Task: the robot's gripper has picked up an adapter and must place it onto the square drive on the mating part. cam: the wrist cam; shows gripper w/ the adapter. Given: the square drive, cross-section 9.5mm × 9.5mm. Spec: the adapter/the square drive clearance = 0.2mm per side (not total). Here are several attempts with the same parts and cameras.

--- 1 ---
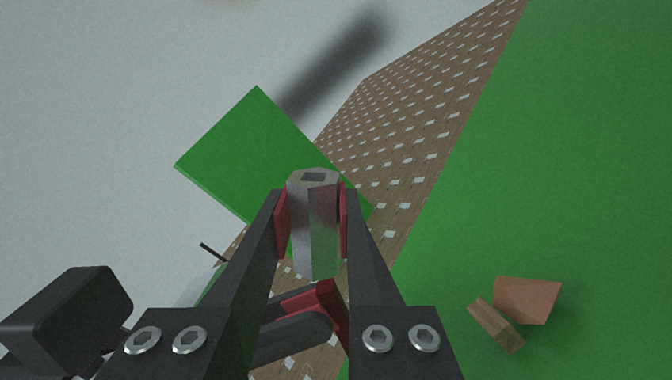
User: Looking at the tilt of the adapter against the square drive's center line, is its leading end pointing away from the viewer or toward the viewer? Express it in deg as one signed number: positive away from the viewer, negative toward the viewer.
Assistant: 7
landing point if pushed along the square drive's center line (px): (328, 287)
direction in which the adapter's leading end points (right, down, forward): [0.01, 0.91, 0.42]

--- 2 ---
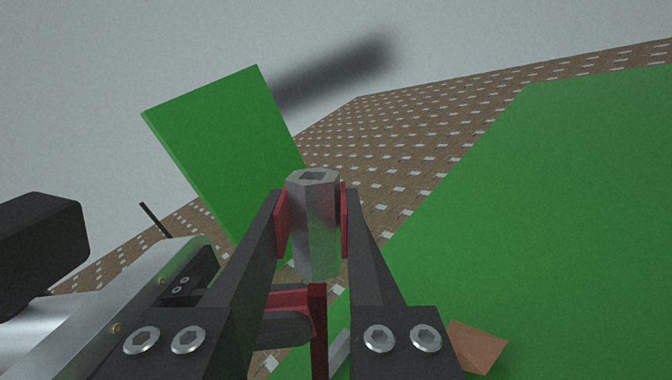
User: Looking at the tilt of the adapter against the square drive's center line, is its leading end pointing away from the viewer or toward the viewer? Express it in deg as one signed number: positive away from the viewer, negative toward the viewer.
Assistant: -1
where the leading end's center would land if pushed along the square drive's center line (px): (320, 289)
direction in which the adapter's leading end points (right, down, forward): [0.03, 0.92, 0.38]

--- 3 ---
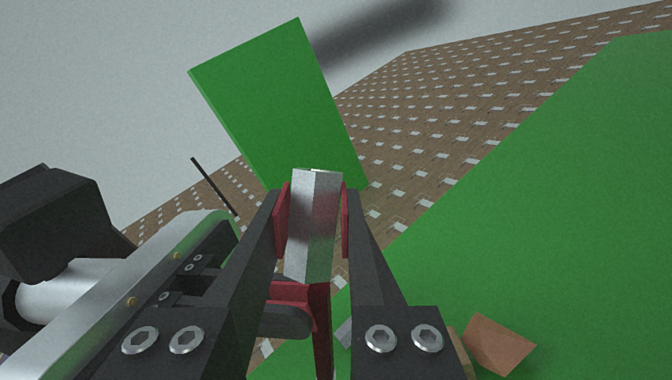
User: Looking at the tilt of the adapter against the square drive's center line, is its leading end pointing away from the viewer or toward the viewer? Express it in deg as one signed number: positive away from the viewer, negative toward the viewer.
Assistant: -22
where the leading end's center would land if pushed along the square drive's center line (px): (310, 289)
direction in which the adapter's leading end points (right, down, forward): [-0.11, 0.99, 0.12]

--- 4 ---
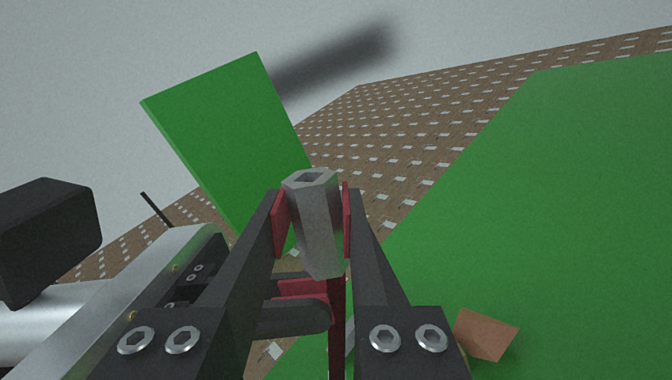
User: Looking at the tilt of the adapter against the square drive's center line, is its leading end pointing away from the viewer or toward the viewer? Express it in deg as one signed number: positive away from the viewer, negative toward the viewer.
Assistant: -1
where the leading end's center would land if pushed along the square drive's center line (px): (328, 275)
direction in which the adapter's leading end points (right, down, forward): [0.16, 0.90, 0.41]

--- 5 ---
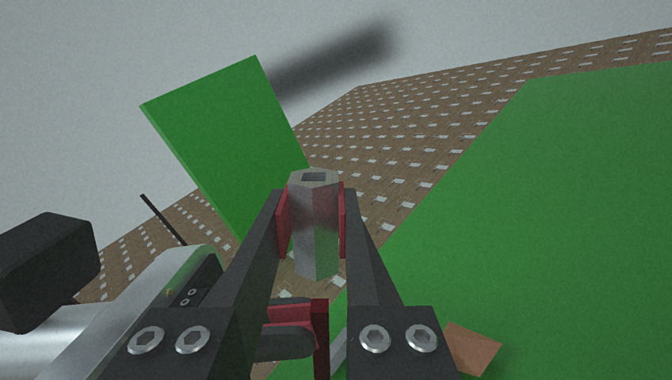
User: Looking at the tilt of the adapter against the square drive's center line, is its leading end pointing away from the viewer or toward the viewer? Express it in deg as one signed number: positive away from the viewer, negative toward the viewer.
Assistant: 0
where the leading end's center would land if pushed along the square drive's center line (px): (319, 305)
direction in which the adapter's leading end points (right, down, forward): [0.01, 0.91, 0.42]

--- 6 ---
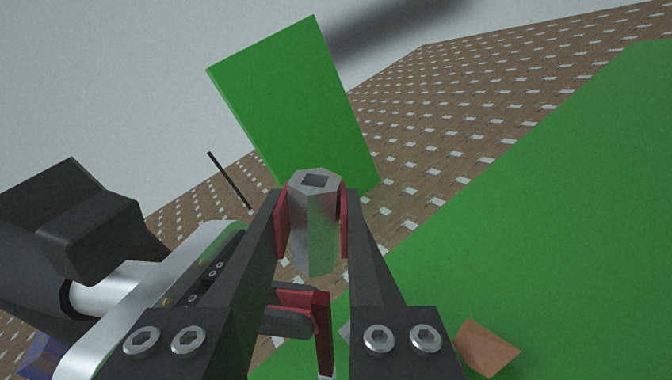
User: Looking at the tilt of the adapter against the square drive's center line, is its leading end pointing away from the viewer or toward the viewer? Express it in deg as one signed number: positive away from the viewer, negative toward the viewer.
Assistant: 1
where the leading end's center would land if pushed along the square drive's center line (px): (319, 300)
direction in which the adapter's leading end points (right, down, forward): [-0.04, 0.84, 0.53]

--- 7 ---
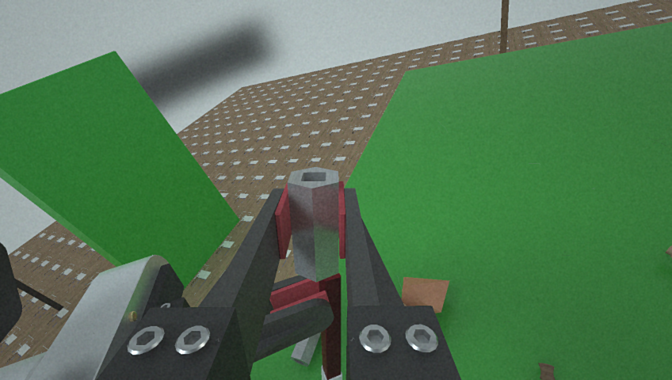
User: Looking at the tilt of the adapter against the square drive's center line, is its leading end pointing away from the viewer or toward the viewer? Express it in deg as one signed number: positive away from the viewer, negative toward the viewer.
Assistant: 0
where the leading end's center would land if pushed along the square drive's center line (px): (318, 281)
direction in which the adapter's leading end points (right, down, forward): [0.01, 0.91, 0.42]

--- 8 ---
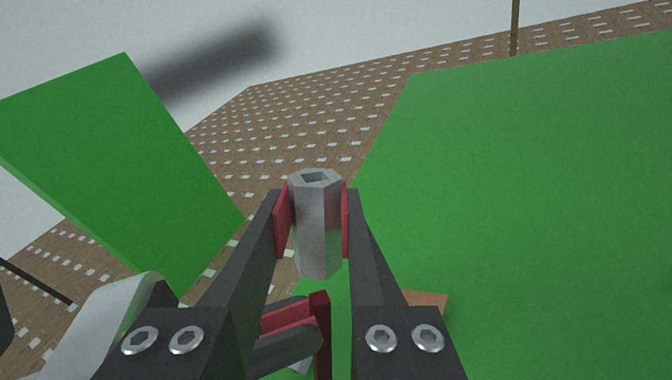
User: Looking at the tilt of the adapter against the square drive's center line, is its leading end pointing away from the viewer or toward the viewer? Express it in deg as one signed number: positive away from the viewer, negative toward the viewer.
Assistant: 0
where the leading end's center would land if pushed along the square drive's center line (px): (319, 297)
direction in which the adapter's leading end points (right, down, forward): [0.01, 0.90, 0.43]
